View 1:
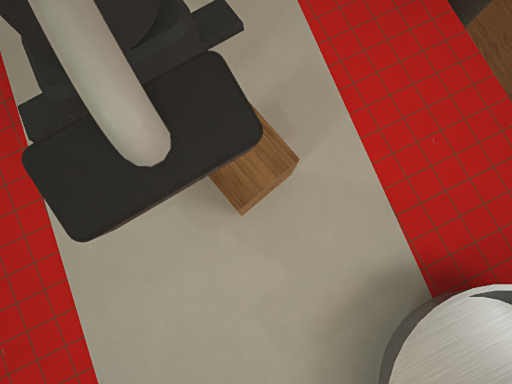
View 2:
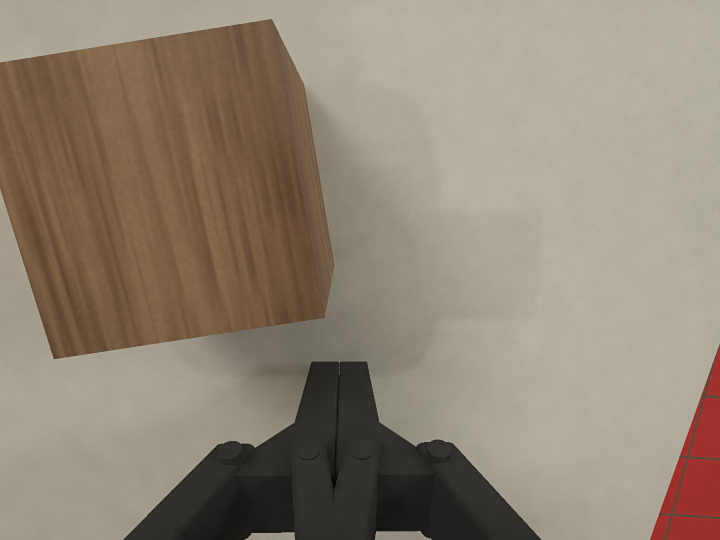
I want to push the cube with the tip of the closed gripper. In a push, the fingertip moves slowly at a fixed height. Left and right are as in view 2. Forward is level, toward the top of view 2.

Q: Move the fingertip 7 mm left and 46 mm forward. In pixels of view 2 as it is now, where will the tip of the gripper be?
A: [311, 213]

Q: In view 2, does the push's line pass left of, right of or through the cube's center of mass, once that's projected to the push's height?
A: Right of it

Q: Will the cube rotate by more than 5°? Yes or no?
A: Yes

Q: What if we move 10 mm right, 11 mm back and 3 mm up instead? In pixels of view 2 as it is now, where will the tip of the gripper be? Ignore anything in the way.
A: [375, 429]

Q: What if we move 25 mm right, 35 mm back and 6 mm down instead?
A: [424, 483]

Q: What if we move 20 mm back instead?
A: [340, 451]
